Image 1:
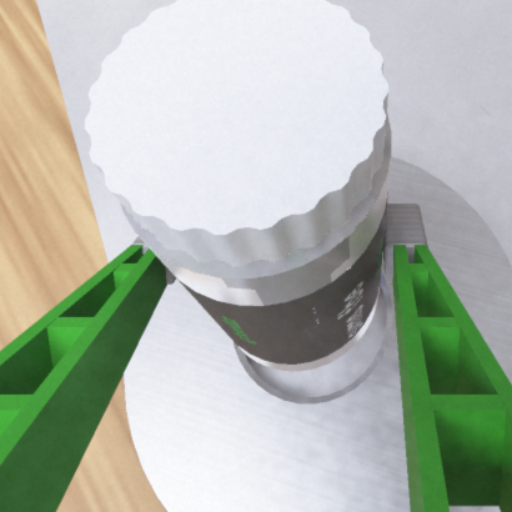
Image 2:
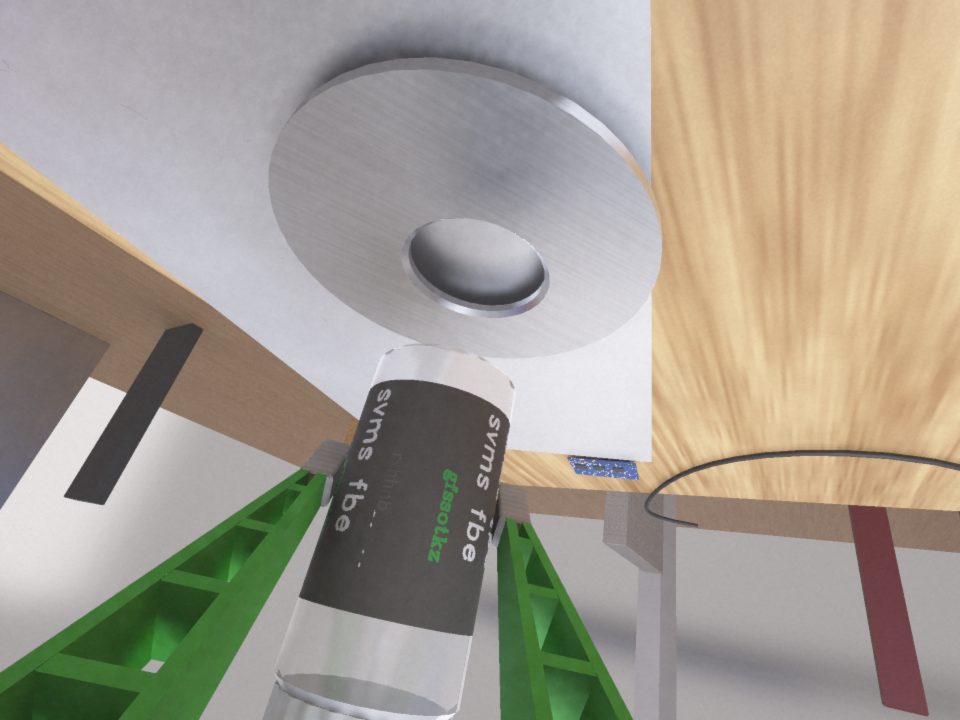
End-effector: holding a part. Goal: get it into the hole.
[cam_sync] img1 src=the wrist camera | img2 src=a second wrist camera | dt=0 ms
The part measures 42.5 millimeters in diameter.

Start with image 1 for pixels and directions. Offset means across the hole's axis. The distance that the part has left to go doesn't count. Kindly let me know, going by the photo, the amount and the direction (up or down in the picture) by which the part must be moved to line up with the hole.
Up, 3 mm
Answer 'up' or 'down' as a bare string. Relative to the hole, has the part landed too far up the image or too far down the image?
down
